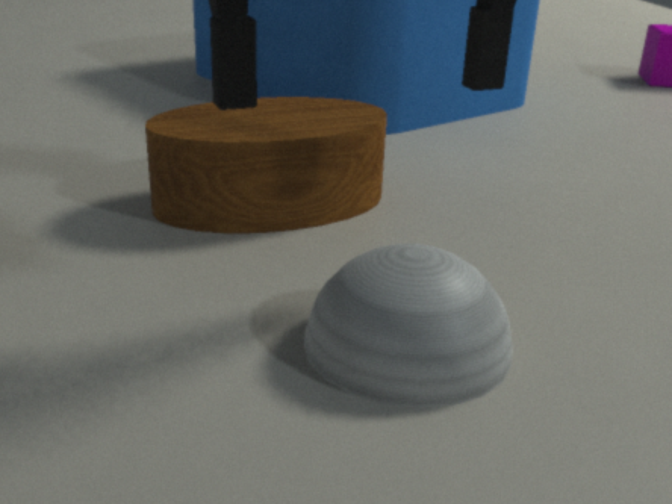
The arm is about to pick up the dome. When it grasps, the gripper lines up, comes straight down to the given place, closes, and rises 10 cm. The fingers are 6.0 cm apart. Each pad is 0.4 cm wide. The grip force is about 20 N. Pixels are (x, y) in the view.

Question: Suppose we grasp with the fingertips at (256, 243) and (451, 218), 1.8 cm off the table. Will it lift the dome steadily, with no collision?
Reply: No.
